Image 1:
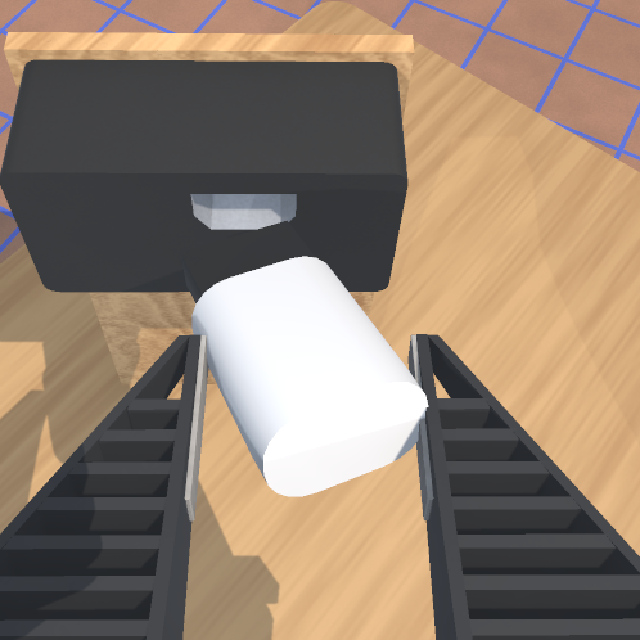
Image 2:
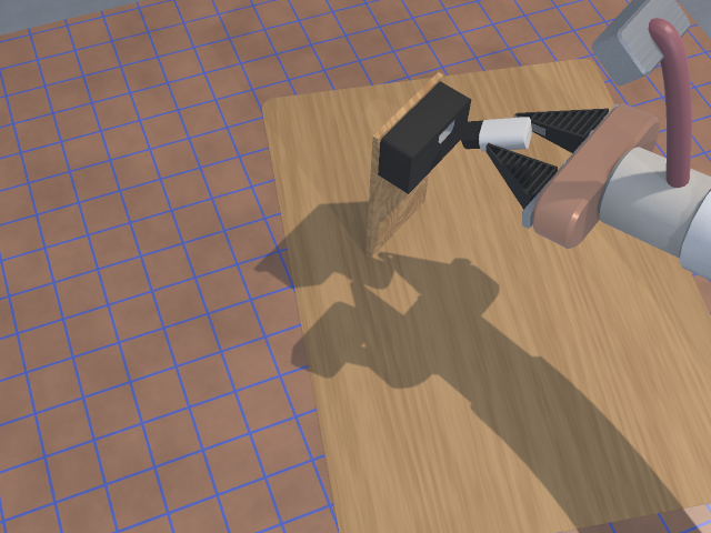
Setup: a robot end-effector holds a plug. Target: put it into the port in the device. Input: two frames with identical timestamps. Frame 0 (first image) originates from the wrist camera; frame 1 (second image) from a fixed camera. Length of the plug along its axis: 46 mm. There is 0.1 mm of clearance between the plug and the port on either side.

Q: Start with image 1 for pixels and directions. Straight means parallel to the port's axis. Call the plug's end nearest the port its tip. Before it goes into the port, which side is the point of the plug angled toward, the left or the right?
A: It's angled toward the left.
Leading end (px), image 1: (238, 263)
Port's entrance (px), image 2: (446, 132)
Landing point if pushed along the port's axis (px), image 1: (241, 186)
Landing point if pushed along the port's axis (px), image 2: (447, 125)
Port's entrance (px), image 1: (244, 212)
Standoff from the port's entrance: 16.4 mm
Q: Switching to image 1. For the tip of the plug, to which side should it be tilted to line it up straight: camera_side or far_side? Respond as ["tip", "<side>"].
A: ["tip", "camera_side"]
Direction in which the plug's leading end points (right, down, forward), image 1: [-0.38, -0.46, 0.80]
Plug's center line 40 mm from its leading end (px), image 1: (331, 412)
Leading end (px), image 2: (465, 136)
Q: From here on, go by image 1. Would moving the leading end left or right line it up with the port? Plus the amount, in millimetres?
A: Right, 0.8 mm
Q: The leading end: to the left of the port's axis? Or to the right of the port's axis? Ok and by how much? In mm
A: Left, 0.8 mm
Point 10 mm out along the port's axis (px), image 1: (243, 256)
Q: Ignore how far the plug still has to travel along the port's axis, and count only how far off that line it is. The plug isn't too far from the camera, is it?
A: No, it isn't.
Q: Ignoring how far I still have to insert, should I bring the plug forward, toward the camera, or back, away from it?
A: I should bring it back.
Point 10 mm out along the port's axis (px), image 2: (457, 139)
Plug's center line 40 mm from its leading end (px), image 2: (519, 133)
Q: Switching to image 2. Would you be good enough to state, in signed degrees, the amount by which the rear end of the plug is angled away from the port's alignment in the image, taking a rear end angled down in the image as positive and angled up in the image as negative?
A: -31.9°
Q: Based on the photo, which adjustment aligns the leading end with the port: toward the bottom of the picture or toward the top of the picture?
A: Down
